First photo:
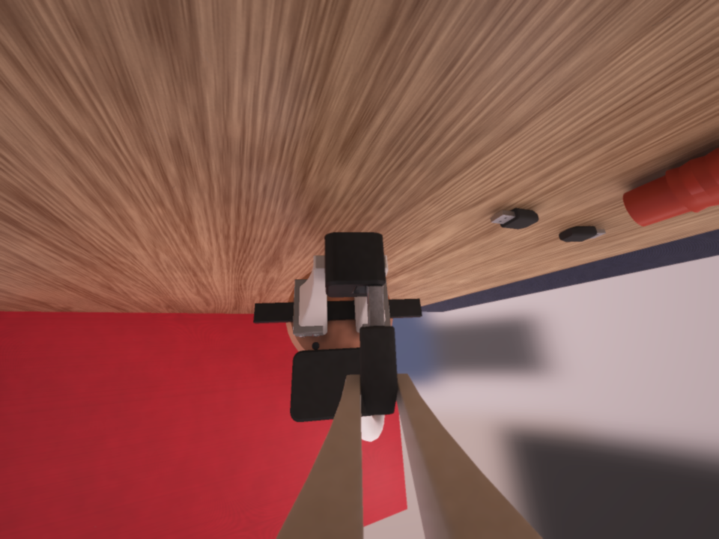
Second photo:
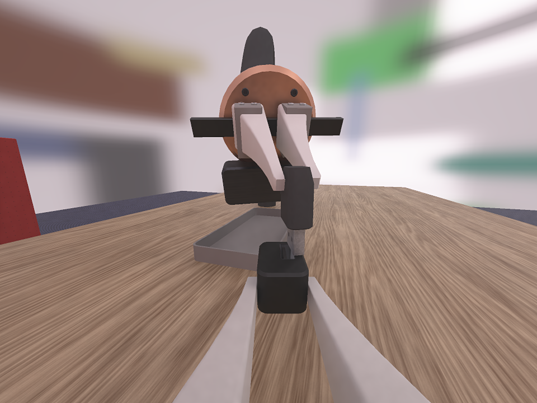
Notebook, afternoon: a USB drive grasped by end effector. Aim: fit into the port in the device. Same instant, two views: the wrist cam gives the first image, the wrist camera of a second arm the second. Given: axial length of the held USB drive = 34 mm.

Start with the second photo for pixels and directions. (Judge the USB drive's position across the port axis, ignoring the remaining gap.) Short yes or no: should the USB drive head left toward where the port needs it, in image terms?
Yes

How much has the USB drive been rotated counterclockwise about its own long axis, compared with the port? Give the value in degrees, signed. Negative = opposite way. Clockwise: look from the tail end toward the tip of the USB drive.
7

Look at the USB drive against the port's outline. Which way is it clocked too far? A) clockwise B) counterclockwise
B

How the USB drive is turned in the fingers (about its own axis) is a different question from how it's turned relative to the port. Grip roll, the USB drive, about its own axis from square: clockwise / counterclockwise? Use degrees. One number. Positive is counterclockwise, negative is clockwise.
0

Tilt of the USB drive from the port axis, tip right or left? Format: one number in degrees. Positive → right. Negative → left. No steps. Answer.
1

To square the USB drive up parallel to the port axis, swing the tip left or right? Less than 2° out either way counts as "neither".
neither

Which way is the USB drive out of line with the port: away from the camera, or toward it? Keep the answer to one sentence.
It is out of line away from the camera.

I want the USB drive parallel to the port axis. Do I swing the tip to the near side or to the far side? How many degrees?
0°

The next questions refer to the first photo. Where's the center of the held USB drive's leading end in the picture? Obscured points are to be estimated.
(374, 289)

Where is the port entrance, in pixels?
(361, 289)

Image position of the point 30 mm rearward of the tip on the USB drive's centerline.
(378, 390)

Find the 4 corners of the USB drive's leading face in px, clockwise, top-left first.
(367, 285), (382, 285), (379, 292), (366, 292)

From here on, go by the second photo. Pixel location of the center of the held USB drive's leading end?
(295, 248)

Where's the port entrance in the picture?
(286, 251)

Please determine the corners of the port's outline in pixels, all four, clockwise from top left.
(279, 244), (290, 244), (294, 259), (281, 259)

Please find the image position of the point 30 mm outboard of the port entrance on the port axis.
(288, 179)

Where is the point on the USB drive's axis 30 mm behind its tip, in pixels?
(296, 178)

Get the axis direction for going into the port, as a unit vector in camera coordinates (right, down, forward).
[0.00, 0.97, 0.24]

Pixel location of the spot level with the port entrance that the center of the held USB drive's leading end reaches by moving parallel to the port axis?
(295, 249)

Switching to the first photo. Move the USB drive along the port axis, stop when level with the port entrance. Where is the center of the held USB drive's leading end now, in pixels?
(374, 288)
